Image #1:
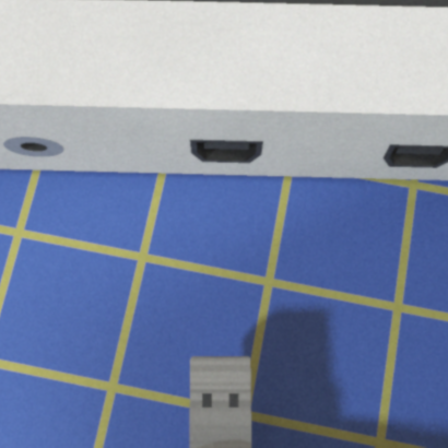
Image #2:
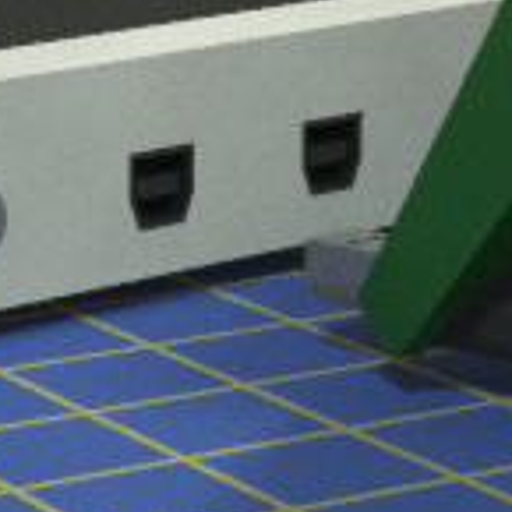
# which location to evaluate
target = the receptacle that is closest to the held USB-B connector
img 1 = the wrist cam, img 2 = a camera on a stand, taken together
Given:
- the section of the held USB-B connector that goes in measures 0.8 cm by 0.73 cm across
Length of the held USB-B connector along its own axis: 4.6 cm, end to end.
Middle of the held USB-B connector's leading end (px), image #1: [220, 359]
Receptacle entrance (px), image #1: [226, 151]
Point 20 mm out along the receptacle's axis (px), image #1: [222, 289]
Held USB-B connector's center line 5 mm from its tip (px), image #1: [220, 397]
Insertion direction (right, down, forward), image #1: [0.03, -0.94, 0.34]
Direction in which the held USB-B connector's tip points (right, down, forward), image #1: [0.00, -0.93, 0.36]
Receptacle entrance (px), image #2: [162, 187]
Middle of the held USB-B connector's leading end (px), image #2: [329, 264]
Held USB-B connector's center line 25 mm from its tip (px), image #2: [497, 299]
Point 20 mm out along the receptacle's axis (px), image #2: [276, 214]
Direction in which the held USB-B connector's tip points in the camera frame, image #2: [-0.63, -0.22, 0.75]
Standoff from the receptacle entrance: 28.8 mm
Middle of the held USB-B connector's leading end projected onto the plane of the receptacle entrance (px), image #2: [161, 222]
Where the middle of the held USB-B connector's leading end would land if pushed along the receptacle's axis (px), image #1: [225, 161]

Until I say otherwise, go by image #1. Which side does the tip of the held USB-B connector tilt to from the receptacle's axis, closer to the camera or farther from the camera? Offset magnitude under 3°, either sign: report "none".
none

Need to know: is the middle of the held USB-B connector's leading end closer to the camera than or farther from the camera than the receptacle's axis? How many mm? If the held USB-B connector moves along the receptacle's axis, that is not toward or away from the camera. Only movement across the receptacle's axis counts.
Farther, 4.3 mm

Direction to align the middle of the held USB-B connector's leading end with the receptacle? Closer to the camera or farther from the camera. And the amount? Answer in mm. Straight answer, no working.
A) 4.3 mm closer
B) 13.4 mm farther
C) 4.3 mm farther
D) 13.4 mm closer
A

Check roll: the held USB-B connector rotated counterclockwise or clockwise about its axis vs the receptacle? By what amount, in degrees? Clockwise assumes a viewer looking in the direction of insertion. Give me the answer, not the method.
0°
